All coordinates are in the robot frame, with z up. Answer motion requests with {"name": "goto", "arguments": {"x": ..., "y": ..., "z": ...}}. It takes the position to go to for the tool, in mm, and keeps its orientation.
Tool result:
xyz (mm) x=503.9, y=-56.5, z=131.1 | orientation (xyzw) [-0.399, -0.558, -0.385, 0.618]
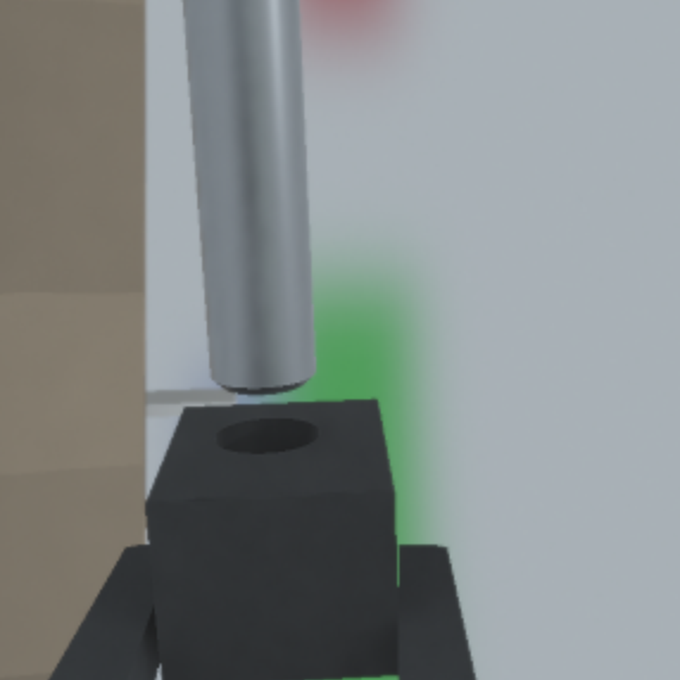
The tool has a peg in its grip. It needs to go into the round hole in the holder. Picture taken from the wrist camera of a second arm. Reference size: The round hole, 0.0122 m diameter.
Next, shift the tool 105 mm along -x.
{"name": "goto", "arguments": {"x": 398.9, "y": -56.5, "z": 131.1}}
